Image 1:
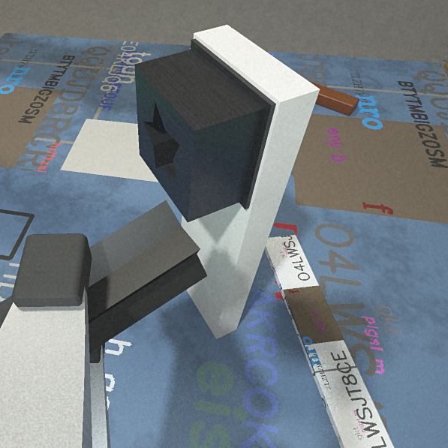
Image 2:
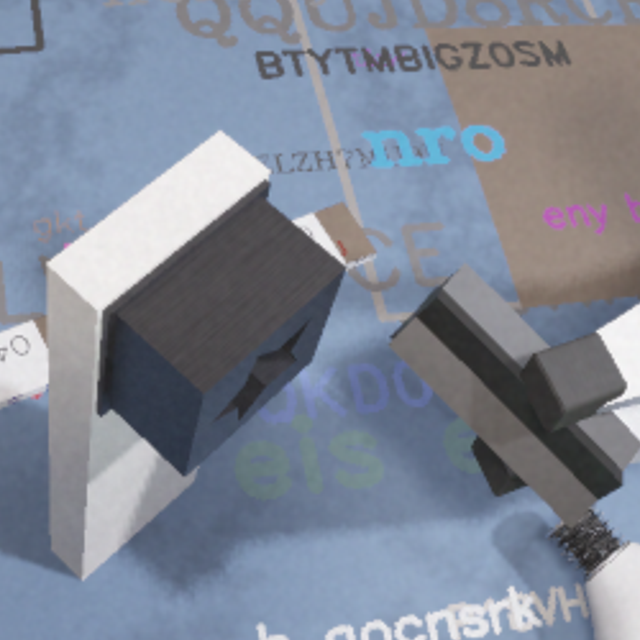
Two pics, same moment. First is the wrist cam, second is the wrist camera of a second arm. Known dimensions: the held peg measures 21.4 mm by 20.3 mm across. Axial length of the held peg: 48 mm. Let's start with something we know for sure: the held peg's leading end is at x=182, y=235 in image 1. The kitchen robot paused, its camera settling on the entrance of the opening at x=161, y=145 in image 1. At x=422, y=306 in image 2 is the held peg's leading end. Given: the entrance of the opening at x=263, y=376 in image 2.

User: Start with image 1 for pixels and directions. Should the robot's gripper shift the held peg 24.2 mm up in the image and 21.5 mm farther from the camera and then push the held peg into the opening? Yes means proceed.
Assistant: No. Tilt the held peg's rear end 11.7° up in the image and 8.0° closer to the camera, pivoting on its tip. Then make that move, and slide it straight in.
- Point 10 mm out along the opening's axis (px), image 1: x=130, y=155
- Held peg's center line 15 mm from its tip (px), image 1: x=128, y=269
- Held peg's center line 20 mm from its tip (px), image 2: x=498, y=381
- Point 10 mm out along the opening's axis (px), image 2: x=305, y=413
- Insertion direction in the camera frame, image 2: [-0.69, -0.63, 0.36]
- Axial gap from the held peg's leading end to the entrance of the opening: 10.7 mm
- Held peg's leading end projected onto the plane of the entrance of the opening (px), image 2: x=379, y=269
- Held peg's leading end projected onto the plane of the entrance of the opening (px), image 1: x=221, y=220
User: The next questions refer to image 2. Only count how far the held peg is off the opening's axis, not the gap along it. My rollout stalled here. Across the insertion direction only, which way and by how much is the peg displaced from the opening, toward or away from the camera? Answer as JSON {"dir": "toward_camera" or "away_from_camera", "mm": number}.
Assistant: {"dir": "away_from_camera", "mm": 16.0}
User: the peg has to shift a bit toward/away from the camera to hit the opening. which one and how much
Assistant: toward, 16.0 mm
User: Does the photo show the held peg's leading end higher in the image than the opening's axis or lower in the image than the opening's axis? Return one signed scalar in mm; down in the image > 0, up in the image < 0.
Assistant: -28.1
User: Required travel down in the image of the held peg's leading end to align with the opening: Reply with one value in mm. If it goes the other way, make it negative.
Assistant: 28.1
